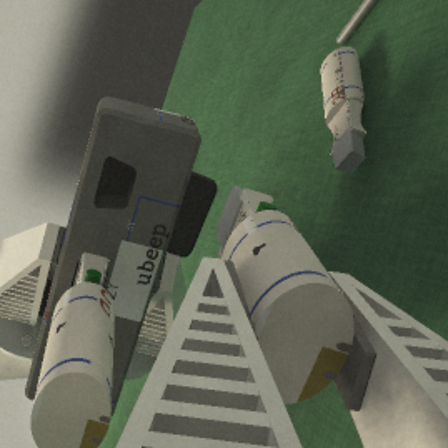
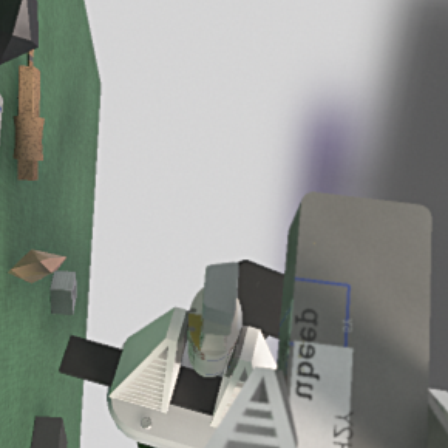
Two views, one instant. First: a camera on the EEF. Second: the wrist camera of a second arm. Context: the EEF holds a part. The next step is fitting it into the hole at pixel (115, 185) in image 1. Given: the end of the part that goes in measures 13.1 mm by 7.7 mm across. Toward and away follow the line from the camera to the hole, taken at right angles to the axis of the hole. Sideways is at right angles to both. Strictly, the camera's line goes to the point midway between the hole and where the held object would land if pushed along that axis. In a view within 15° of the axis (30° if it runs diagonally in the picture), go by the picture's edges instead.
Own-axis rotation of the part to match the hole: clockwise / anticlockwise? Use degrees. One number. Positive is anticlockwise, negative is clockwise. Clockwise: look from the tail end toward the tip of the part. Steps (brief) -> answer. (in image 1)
Across its tip, its midline runs from (224, 208) to (252, 217)
Matched to the hole, that would run from (224, 209) to (252, 216)
So it's rolled about 2° clockwise
Answer: 2
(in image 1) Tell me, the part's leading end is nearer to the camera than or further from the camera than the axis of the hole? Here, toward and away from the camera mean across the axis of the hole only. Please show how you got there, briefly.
Tip at (238, 212), hole at (115, 185)
Gap along the axis ≈ 2.7 mm
Pushed straight in, it lands at (236, 209)
Its miss has a component of 45.0 px further from the camera
Scale that way ≈ 3.69 px/mm
Offset = 45.0 / 3.69 = 12.2 mm
Answer: Further
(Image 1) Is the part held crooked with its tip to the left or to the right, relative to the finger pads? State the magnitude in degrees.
Right, 1°
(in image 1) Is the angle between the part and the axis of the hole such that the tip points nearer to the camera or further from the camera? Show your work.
If it were straight, the part would be seen about 22° from end-on
It's seen about 19° from end-on
Its tail end leans 22 - 19 = 3° nearer to the camera, so its tip points further from the camera
Answer: Further
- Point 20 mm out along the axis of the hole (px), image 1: (113, 213)
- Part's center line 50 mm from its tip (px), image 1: (276, 295)
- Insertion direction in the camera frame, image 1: [0.09, -0.35, 0.93]
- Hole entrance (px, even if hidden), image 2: (359, 308)
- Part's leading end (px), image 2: (220, 286)
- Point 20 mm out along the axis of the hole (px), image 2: (336, 332)
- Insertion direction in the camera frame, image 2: [0.01, -0.28, -0.96]
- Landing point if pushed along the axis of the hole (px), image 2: (221, 282)
